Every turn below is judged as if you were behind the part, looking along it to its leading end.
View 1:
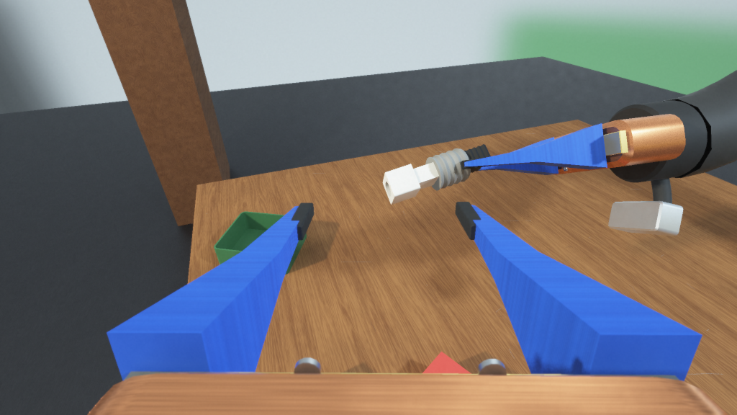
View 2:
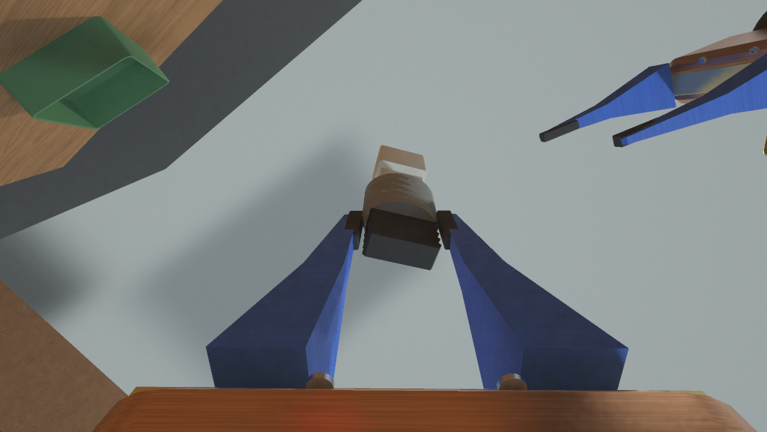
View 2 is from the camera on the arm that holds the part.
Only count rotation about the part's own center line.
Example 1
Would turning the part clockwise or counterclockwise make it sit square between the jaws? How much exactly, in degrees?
counterclockwise, 15 deg
